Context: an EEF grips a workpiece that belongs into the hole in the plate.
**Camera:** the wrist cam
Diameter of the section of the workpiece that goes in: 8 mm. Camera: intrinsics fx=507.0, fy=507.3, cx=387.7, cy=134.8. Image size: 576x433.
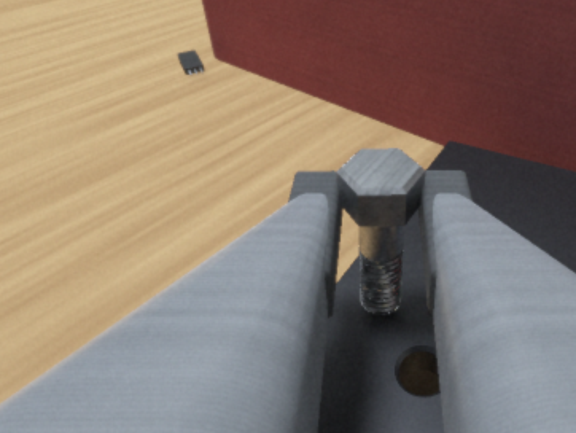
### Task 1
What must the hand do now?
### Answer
Shift the workpiece 7.3 mm to the right and 13.3 mm nearer to the camera. Then push it straight in.
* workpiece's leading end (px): (381, 299)
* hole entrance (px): (422, 370)
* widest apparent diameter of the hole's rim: 49 px
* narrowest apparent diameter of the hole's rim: 44 px
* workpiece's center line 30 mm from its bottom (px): (381, 171)
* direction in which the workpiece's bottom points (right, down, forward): [-0.01, 0.86, 0.52]
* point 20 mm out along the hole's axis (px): (424, 289)
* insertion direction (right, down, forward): [0.02, 0.85, 0.52]
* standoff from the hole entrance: 2.3 mm
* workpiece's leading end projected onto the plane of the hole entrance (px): (381, 307)
